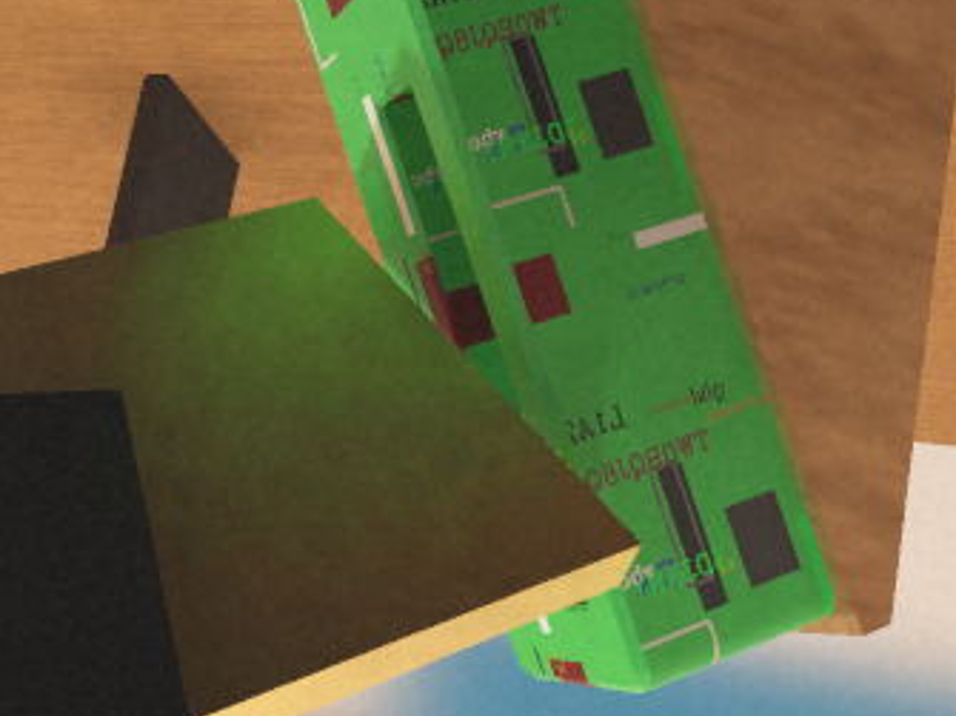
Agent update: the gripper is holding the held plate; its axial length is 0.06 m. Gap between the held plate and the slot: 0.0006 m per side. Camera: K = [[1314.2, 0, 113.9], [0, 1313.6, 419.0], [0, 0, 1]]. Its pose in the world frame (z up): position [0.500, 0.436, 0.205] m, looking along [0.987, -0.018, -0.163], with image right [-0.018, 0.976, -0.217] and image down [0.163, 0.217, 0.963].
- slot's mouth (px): [478, 349]
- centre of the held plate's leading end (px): [452, 369]
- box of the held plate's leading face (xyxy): [307, 196, 643, 585]
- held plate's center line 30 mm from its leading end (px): [228, 440]
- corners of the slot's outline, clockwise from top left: [378, 107], [407, 83], [585, 607], [546, 605]
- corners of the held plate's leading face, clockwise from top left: [316, 196], [643, 543], [620, 585], [307, 238]
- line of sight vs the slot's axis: 60 degrees
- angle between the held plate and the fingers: 67 degrees
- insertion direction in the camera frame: [0.92, -0.29, 0.25]
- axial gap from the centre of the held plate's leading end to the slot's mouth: 4.3 mm
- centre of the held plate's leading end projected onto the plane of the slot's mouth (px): [483, 359]
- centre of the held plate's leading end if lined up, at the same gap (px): [447, 359]
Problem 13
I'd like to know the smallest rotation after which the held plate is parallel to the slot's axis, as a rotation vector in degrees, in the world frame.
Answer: [0, 3, 5]
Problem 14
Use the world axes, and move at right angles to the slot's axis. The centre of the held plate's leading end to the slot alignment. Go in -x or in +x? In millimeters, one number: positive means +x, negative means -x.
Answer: 0.2
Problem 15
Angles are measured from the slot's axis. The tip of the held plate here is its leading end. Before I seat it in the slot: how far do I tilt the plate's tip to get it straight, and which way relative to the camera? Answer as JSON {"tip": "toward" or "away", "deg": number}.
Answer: {"tip": "toward", "deg": 6}
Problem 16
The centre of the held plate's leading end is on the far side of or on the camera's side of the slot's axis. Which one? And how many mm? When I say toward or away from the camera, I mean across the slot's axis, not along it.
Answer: camera's side, 0.3 mm
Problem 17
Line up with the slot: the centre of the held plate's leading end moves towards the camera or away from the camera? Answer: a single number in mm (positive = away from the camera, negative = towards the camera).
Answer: 0.3
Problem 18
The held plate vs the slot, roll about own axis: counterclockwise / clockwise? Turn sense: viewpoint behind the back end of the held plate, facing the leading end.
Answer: counterclockwise
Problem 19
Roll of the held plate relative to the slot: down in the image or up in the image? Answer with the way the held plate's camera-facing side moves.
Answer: up
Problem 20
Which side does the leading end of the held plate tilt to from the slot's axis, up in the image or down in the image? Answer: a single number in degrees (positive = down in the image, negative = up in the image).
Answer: 1
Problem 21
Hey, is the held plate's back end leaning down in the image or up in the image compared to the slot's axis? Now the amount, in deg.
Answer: up, 1 degree
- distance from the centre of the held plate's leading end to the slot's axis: 1.4 mm
